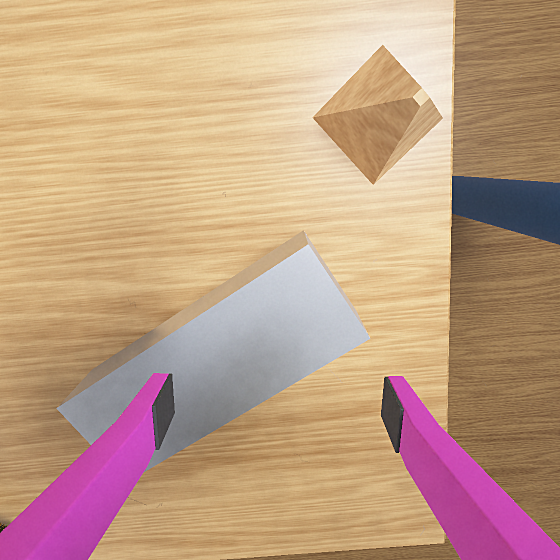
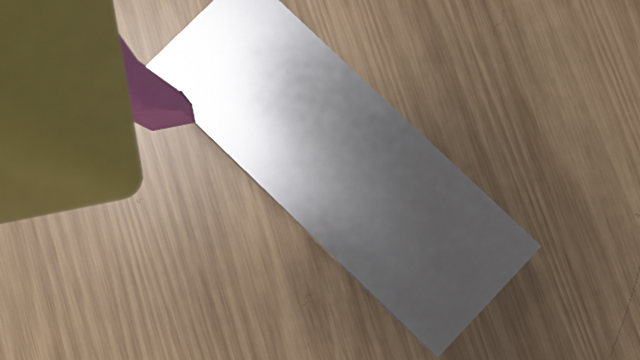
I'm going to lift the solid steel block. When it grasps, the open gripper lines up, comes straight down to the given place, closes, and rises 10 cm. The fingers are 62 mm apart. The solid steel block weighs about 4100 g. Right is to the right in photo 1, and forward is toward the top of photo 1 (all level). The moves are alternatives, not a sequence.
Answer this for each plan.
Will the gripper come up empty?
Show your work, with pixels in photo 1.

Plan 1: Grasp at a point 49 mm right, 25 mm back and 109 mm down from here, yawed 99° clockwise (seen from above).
Open fingertips: (353, 376) and (377, 278)
Their height above the table: 38 mm
Way in: clear.
The fingers overlap it by 9 mm from their tips.
They meet a corner or a slope.
That's too steep for friction to hold.
Answer: Yes

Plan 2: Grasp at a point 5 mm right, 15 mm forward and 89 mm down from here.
Open fingertips: (226, 268) and (350, 270)
Their height above the table: 58 mm
Way in: clear.
Between the pads: nothing. They close 11 mm short of it.
Answer: Yes
